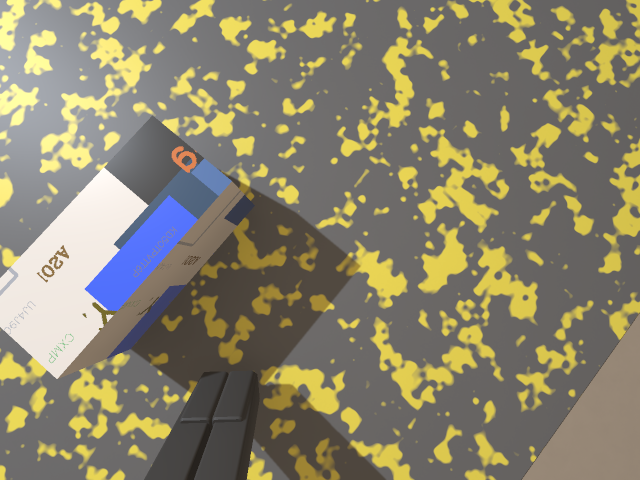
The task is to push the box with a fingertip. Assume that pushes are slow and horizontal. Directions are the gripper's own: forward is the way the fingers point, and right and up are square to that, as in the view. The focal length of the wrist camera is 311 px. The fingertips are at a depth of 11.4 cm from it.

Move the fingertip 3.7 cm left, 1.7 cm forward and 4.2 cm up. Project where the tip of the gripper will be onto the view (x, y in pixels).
(132, 266)

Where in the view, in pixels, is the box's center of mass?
(140, 246)

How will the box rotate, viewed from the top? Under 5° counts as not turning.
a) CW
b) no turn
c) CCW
a
